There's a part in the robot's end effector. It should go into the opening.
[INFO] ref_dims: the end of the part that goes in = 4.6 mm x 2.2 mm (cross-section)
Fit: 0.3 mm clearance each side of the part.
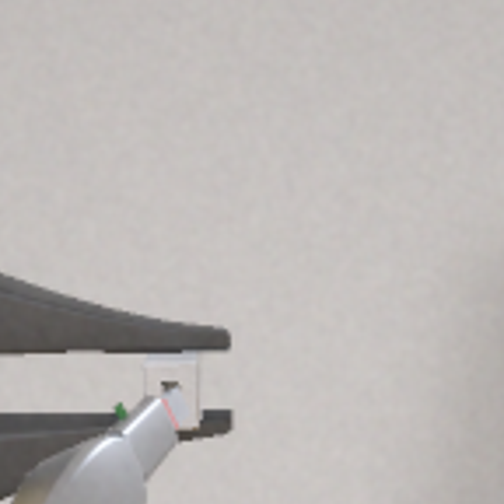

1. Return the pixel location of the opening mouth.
[171, 397]

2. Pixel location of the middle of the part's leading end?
[178, 402]

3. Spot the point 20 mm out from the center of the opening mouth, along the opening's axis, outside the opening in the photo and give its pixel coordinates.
[163, 425]

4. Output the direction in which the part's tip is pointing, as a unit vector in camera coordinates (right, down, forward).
[0.14, -0.28, 0.95]

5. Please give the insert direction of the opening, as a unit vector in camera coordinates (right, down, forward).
[-0.01, -0.28, 0.96]

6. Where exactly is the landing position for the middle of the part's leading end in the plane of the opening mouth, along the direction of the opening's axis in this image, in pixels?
[180, 389]

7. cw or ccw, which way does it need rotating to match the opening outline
cw

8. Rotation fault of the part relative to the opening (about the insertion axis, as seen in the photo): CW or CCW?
CCW

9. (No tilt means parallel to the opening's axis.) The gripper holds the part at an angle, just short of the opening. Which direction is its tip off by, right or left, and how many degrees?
Right, 9 degrees

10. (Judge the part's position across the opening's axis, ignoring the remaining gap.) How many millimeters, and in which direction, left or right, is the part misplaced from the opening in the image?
2 mm, right

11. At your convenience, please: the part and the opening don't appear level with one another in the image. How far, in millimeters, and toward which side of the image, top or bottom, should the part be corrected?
Toward the bottom, 1 mm

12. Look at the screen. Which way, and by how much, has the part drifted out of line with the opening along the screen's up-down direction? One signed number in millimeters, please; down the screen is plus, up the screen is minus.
-1 mm

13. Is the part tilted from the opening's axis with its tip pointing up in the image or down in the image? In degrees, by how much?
1° up

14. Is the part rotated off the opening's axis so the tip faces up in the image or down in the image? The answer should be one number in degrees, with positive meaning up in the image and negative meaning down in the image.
1
